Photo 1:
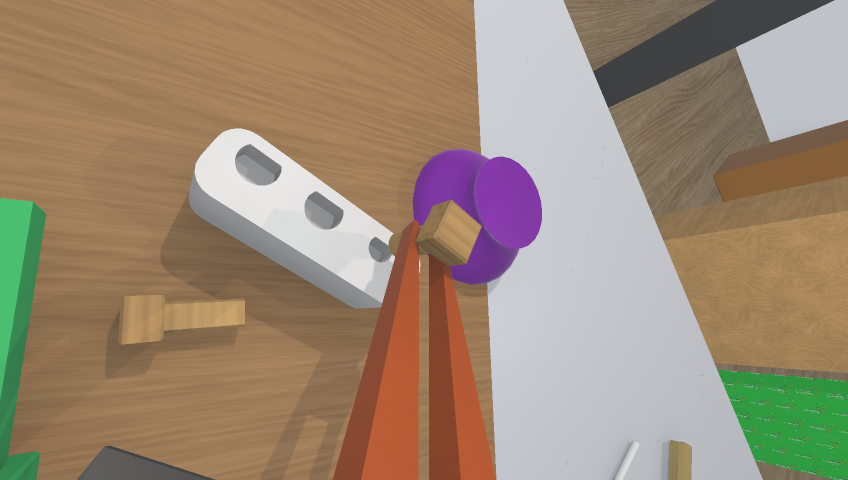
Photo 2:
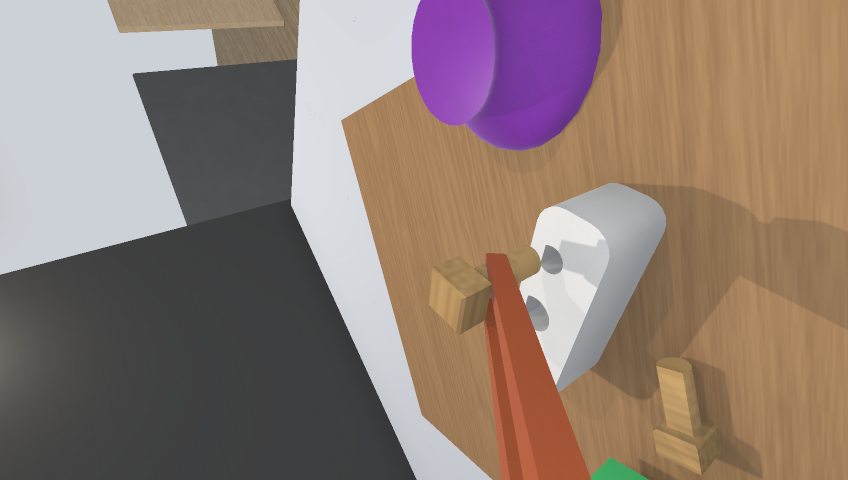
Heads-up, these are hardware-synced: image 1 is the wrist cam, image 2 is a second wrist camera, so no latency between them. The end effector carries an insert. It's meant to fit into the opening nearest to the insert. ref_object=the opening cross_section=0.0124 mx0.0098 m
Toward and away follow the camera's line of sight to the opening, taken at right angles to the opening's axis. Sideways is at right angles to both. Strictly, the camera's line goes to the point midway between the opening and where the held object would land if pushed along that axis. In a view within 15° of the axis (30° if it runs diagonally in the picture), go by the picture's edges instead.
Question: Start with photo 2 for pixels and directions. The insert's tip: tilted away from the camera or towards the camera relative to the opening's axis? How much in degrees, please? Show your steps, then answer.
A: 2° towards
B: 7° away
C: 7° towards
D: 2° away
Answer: If it were straight, the insert would be seen about 49° from end-on
It's seen about 47° from end-on
Its tail end leans 49 - 47 = 2° towards the camera, so its tip points away from the camera
So: D
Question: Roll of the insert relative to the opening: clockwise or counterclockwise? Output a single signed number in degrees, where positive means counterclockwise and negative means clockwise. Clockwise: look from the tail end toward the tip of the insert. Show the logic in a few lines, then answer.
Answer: Across its tip, its midline runs from x=518, y=253 to x=537, y=266
Matched to the opening, that would run from x=518, y=253 to x=537, y=266
So it's rolled about 0°
So: 0
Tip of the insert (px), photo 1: x=400, y=245
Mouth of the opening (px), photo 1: x=380, y=249
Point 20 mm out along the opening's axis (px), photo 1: x=403, y=241
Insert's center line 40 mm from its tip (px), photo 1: x=458, y=231
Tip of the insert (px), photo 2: x=528, y=259
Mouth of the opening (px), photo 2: x=549, y=259
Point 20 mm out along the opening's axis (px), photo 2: x=513, y=277
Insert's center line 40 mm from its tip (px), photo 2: x=447, y=300
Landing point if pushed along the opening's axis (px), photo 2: x=547, y=250
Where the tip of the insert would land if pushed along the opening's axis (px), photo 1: x=388, y=249
